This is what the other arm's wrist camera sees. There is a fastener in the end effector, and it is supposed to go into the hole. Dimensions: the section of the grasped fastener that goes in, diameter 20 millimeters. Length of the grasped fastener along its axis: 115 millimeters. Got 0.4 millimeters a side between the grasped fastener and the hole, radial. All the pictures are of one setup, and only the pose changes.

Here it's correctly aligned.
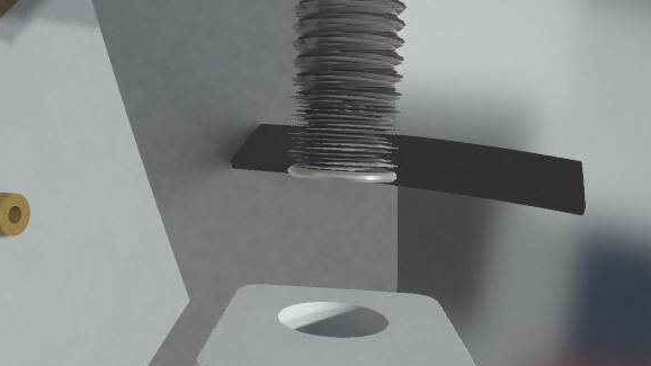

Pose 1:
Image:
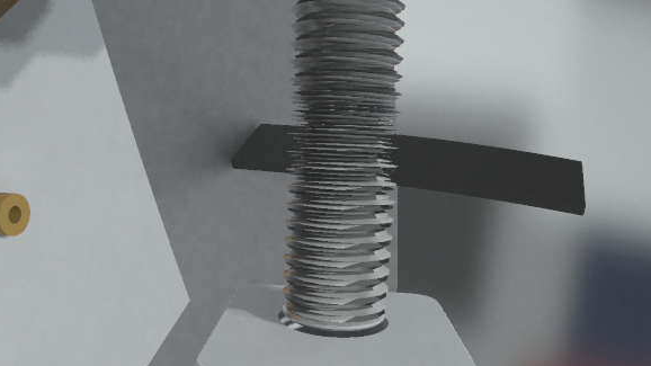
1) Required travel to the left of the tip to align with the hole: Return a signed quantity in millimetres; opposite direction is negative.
0

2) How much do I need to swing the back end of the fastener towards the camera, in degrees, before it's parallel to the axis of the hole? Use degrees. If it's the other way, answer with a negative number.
0

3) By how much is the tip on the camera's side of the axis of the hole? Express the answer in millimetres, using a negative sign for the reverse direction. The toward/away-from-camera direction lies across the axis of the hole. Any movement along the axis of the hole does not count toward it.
0

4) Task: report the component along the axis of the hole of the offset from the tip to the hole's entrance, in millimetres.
1 mm

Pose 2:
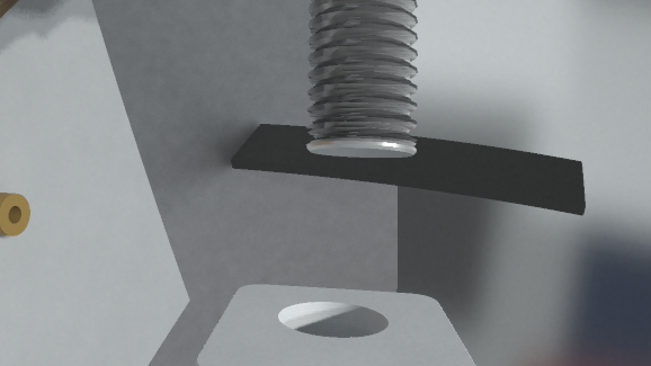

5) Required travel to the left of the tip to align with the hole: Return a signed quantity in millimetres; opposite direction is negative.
3

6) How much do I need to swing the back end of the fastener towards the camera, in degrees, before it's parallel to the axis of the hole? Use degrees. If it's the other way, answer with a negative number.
7

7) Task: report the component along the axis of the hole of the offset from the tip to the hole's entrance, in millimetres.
31 mm

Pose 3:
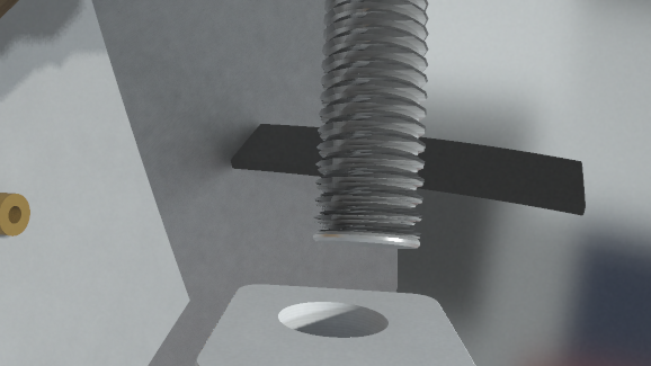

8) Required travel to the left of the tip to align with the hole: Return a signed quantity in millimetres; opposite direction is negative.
5

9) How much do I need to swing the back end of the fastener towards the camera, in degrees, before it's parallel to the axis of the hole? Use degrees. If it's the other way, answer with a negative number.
13

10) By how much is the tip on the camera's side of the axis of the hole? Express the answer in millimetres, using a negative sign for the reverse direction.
1

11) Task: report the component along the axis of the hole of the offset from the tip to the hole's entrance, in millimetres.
15 mm

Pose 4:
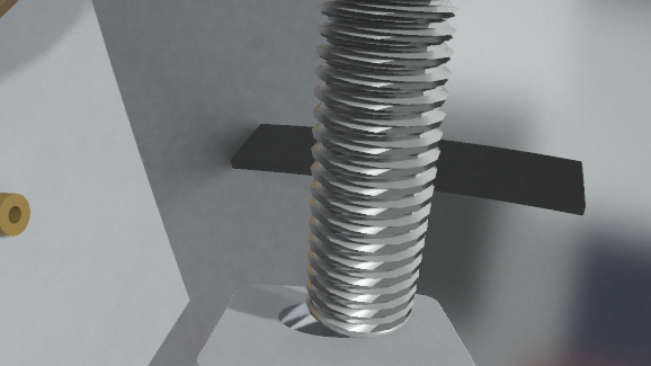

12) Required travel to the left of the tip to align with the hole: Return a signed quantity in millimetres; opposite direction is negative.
5

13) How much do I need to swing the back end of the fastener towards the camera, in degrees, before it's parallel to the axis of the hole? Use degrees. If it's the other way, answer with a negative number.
-21

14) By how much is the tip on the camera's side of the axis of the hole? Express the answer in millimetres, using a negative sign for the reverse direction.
1

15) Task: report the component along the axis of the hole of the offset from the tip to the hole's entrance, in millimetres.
3 mm

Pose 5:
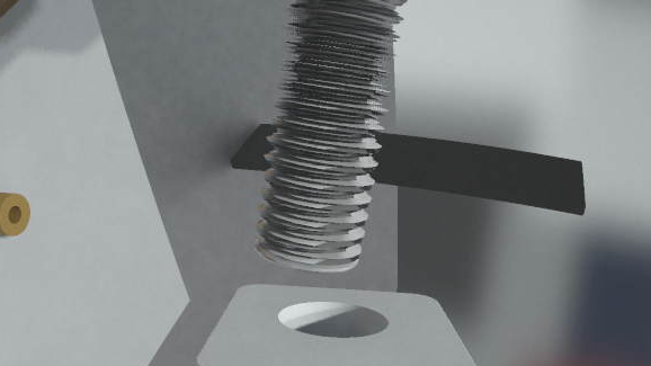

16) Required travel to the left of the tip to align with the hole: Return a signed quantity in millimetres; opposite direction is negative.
-6

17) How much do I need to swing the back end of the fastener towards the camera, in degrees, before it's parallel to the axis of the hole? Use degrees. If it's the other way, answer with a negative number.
-7

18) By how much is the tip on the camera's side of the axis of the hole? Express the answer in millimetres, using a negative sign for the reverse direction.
0

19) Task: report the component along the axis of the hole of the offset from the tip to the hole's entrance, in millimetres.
12 mm

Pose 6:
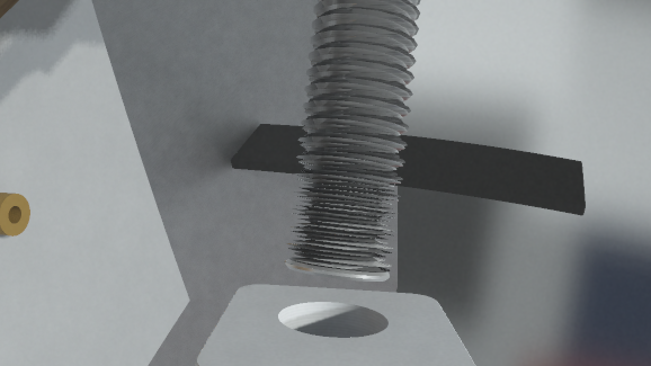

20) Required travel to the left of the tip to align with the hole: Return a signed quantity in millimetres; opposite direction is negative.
0

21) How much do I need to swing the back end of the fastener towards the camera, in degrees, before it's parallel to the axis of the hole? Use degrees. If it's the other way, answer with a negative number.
8

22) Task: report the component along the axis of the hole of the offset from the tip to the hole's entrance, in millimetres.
9 mm

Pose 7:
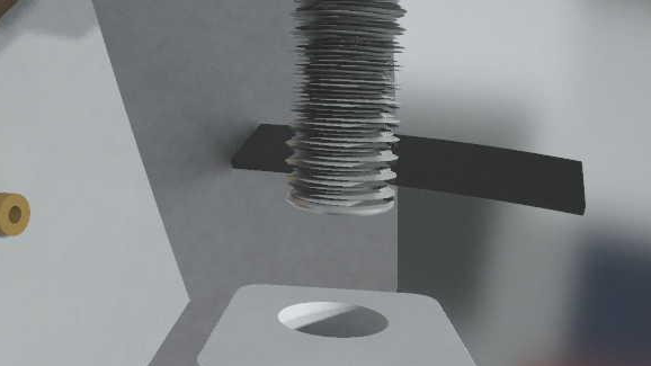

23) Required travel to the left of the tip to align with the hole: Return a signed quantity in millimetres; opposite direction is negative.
0

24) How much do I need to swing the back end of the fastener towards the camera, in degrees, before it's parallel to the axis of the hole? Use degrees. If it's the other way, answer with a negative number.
-6

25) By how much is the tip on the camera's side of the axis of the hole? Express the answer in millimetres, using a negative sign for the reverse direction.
0

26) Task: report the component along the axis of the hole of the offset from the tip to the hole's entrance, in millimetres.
22 mm
